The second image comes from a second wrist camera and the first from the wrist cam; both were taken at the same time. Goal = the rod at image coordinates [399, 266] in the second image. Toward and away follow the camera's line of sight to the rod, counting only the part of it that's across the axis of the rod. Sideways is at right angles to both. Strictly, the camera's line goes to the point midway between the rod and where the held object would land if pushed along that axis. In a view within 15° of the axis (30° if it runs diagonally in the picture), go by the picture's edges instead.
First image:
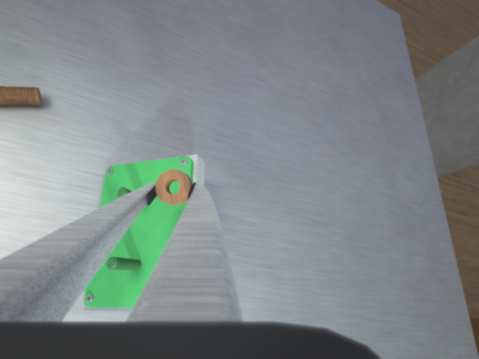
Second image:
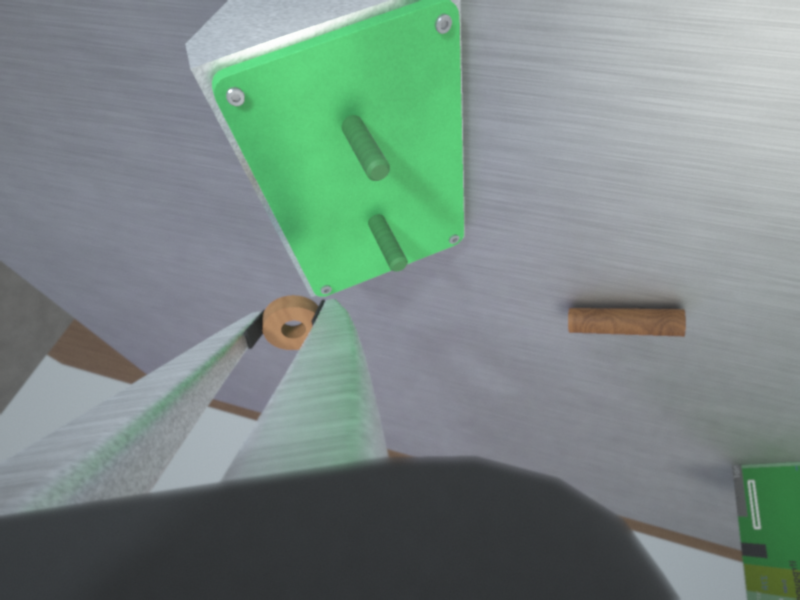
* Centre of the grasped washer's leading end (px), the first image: [176, 187]
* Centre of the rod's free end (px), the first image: [120, 192]
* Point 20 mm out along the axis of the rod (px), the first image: [98, 181]
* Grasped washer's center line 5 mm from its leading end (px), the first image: [173, 186]
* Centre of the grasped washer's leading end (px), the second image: [293, 316]
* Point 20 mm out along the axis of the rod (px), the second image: [421, 307]
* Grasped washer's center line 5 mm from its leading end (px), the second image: [293, 326]
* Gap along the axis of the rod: 6.0 mm
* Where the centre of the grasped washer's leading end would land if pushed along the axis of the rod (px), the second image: [289, 303]
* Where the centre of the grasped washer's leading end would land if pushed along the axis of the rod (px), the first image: [180, 191]
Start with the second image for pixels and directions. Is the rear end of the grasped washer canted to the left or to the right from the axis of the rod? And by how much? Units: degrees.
7° left
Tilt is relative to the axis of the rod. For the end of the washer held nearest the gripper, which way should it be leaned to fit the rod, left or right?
right
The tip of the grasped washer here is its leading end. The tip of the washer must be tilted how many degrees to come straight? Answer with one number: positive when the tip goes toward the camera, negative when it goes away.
+13°
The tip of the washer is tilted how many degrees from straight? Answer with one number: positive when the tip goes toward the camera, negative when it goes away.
-13°
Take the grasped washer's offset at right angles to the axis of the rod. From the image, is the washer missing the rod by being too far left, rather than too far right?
Yes
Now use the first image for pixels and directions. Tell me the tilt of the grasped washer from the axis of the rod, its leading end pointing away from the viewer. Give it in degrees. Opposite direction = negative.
13
